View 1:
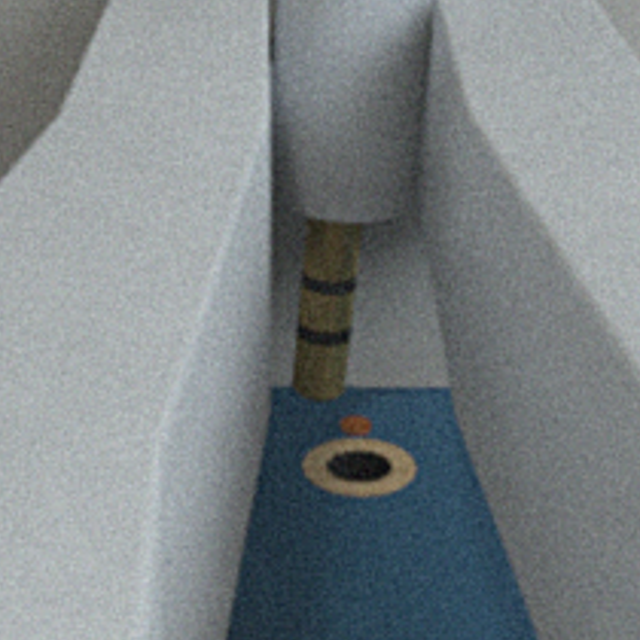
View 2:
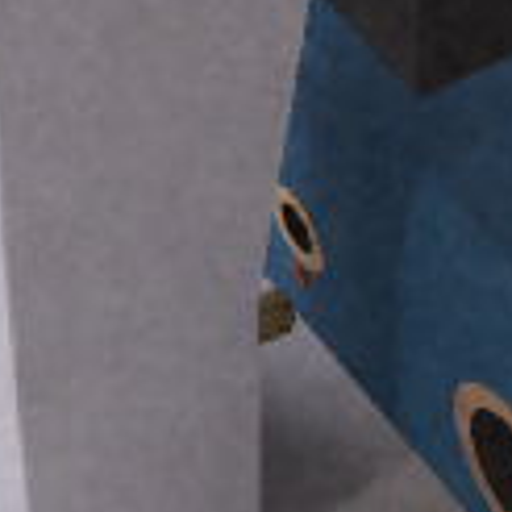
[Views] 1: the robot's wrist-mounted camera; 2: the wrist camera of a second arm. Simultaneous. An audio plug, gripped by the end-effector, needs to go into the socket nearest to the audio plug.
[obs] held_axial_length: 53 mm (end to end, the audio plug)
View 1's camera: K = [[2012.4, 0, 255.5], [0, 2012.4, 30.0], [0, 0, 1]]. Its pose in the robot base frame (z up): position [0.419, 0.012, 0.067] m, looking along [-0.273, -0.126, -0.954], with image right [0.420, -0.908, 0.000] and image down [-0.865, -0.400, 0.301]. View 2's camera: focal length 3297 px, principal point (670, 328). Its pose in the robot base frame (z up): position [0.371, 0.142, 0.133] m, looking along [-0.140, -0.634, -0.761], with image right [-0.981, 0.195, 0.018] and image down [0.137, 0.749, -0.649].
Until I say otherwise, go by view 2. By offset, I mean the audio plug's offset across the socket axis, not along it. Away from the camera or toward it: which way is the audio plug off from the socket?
away
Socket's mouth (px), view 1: (359, 466)
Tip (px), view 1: (317, 393)
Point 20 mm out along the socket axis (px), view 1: (365, 170)
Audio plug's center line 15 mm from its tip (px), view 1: (339, 177)
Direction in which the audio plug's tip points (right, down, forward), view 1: [-0.08, 0.95, 0.29]
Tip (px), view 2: (287, 307)
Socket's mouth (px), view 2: (296, 228)
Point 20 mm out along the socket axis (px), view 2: (54, 349)
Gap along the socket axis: 2.7 mm
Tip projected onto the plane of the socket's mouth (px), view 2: (319, 291)
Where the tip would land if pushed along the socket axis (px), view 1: (317, 431)
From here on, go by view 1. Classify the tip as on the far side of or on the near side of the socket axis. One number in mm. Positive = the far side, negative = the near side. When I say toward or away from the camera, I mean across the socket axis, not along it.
+4.5
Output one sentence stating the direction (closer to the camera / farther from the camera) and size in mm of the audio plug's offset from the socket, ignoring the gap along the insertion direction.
The audio plug is 4.5 mm farther from the camera.
